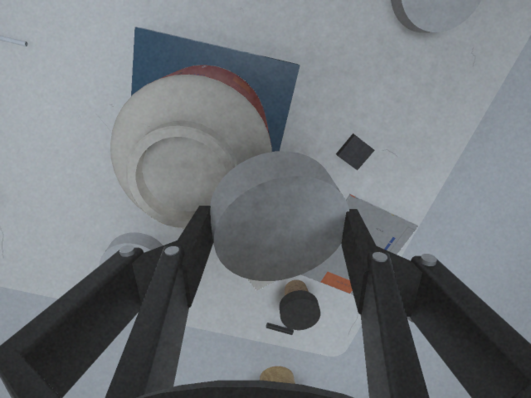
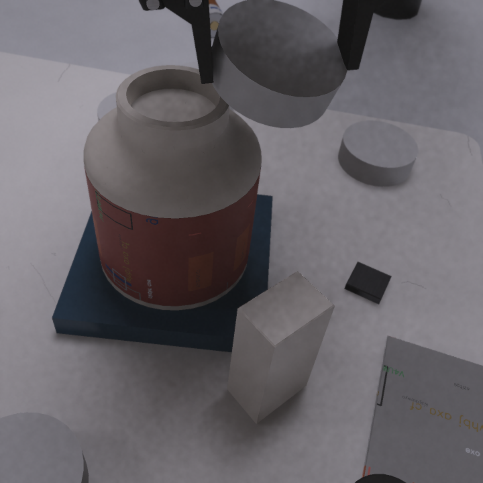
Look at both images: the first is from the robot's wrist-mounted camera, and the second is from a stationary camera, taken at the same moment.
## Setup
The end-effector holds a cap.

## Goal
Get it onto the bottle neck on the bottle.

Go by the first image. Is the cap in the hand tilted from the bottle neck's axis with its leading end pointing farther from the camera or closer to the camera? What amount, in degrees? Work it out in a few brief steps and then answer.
Leading end at [273, 206]
10 mm back along its center line: [278, 220]
If it were straight, that would be at [274, 216]
The difference has a component of 3.8 px farther from the camera
At about 2.09 px/mm, that's 3.8 / 2.09 = 1.8 mm
Its tail end leans asin(1.8 / 10) = 10° that way, so its leading end points closer to the camera
Answer: 10 degrees closer
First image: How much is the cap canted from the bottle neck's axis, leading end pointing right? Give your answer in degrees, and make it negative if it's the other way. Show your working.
Leading end at [273, 206]
10 mm back along its center line: [278, 220]
If it were straight, that would be at [274, 216]
The difference has a component of 4.9 px right
At about 2.32 px/mm, that's 4.9 / 2.32 = 2.1 mm
Its tail end leans asin(2.1 / 10) = 12° that way, so its leading end points left
Answer: -12
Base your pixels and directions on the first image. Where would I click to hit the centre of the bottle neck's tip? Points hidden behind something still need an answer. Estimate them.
[182, 181]
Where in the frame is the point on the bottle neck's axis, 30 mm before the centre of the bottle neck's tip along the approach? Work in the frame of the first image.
[168, 209]
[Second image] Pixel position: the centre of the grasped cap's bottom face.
[270, 78]
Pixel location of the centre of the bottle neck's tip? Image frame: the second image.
[173, 94]
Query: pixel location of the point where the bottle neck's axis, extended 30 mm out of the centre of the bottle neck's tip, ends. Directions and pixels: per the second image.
[172, 31]
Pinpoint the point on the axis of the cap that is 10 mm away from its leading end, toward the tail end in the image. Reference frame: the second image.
[277, 61]
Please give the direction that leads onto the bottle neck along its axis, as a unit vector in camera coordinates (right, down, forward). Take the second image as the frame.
[-0.08, 0.67, 0.74]
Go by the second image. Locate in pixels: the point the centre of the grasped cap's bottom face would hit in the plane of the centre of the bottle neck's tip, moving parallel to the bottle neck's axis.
[266, 103]
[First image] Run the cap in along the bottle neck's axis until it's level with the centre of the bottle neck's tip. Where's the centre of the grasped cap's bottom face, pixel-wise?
[271, 195]
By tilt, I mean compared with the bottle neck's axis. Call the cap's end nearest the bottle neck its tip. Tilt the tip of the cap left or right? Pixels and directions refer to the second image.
Right
